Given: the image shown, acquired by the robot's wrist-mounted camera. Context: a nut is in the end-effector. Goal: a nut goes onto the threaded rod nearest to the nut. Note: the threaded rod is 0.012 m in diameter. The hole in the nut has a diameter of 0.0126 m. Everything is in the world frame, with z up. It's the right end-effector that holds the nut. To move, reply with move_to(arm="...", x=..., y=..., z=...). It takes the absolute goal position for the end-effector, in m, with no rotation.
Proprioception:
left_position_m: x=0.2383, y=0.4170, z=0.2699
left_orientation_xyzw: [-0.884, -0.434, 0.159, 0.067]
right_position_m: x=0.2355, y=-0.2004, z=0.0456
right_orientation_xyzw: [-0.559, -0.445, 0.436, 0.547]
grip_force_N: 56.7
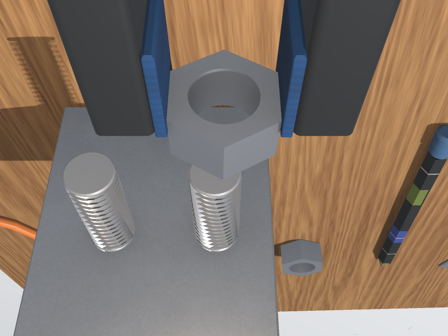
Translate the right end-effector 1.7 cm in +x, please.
move_to(arm="right", x=0.2525, y=-0.2004, z=0.0456)

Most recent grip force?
56.7 N
